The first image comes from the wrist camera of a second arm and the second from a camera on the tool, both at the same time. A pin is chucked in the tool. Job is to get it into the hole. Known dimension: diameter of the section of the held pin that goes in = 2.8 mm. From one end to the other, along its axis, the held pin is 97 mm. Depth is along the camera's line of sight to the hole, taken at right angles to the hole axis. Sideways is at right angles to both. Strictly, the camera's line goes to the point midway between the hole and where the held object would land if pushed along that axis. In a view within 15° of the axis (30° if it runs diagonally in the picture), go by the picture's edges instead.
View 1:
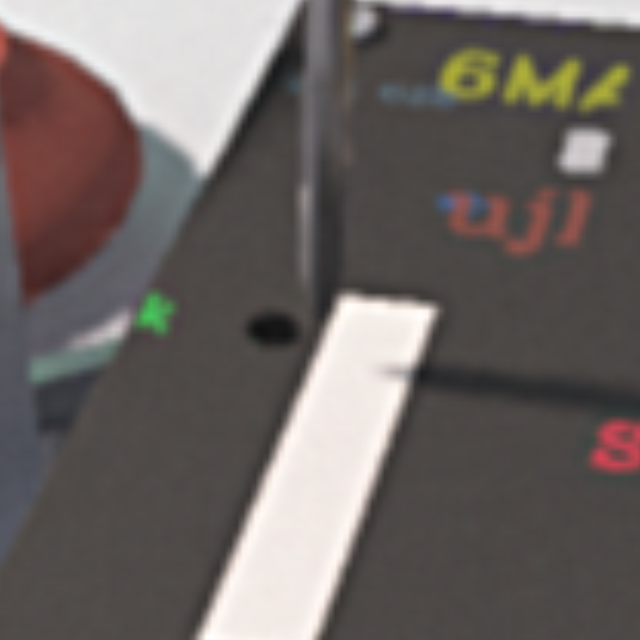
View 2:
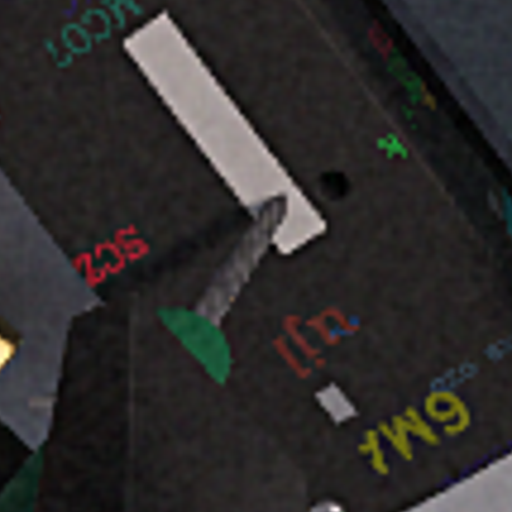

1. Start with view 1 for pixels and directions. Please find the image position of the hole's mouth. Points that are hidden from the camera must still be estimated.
[277, 327]
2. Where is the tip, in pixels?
[321, 322]
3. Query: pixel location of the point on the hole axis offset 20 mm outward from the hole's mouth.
[252, 78]
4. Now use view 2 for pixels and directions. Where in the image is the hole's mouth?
[332, 186]
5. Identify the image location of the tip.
[284, 194]
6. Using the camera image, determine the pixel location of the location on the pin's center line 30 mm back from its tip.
[207, 311]
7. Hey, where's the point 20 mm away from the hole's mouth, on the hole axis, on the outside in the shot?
[310, 248]
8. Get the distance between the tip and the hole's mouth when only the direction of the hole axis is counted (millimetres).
3 mm
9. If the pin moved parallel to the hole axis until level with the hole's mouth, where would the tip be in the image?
[288, 185]
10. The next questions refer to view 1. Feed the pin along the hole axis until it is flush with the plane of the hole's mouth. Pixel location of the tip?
[324, 363]
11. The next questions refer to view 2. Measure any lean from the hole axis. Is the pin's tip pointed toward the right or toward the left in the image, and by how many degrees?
Toward the right, 3.5°
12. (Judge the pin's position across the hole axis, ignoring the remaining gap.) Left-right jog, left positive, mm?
-5 mm
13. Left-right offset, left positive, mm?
5 mm
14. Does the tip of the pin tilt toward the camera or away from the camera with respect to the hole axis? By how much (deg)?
toward, 4.3 degrees
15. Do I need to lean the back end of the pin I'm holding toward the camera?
Yes.
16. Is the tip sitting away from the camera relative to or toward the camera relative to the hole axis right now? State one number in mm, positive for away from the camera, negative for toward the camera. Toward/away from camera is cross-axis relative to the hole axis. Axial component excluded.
2
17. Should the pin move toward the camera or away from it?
toward
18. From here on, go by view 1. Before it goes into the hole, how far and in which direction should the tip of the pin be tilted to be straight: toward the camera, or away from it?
2.4° toward the camera
